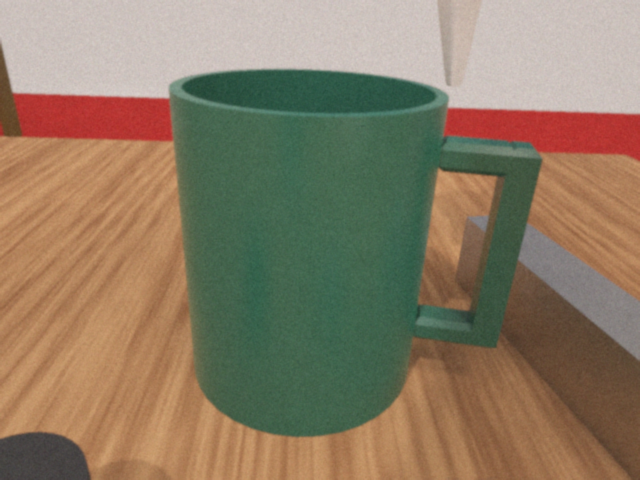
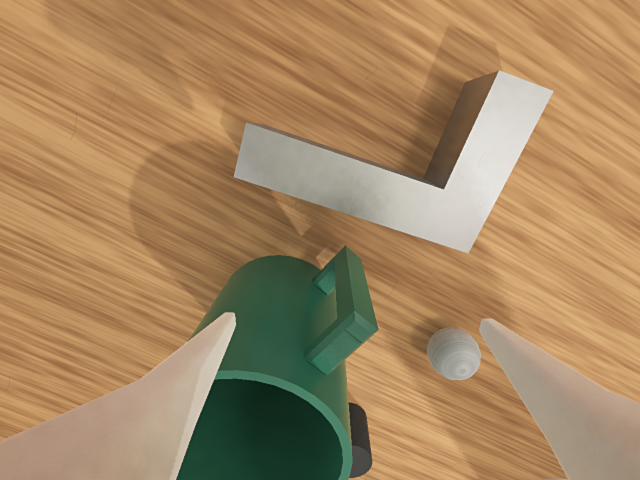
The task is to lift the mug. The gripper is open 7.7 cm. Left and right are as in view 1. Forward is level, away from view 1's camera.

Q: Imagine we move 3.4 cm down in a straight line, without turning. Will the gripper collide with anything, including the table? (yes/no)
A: no
